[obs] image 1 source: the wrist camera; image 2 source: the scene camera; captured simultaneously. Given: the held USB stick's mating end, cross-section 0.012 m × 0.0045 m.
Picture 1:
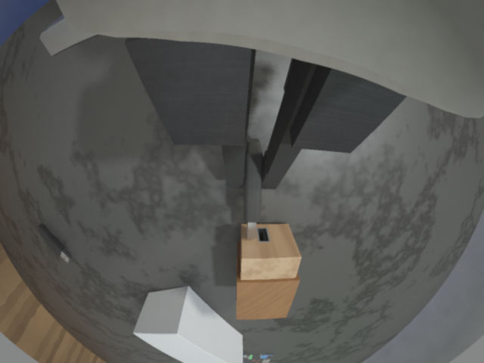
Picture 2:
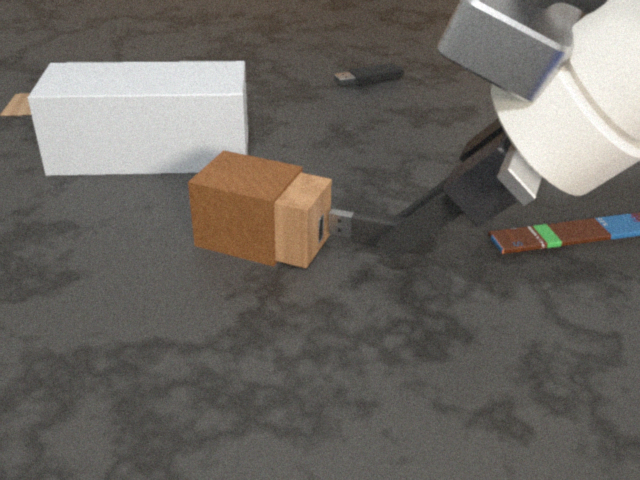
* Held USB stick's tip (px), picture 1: [251, 232]
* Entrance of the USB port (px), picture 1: [263, 234]
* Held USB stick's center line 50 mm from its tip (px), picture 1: [253, 143]
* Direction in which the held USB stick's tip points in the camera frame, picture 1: [0.00, 0.92, 0.39]
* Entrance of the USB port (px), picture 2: [321, 228]
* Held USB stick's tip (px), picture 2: [330, 221]
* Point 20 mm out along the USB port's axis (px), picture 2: [360, 238]
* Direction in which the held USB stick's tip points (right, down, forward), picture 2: [-0.94, -0.18, 0.30]
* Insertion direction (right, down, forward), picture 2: [-0.93, -0.22, 0.30]
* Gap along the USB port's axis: 1.8 mm
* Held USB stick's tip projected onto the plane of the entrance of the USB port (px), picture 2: [326, 220]
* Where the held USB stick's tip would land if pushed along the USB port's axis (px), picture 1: [250, 235]

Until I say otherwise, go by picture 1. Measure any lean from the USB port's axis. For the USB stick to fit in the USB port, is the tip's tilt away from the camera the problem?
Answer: Yes

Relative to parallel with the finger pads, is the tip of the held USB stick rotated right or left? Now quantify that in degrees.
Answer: Right, 2 deg

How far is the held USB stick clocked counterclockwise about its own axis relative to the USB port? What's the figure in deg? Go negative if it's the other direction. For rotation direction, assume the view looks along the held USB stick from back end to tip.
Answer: 0

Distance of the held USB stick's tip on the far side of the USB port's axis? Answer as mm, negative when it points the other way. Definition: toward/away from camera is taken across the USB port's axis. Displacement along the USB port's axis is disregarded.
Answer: -1.4

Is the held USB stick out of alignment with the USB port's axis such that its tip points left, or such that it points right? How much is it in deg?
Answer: Right, 1 deg

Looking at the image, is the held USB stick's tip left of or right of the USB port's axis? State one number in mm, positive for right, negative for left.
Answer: -6.9

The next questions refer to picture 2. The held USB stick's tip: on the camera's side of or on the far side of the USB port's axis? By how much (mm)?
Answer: Far side, 5.4 mm

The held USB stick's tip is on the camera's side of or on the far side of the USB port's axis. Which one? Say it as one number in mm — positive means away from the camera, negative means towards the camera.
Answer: 5.4
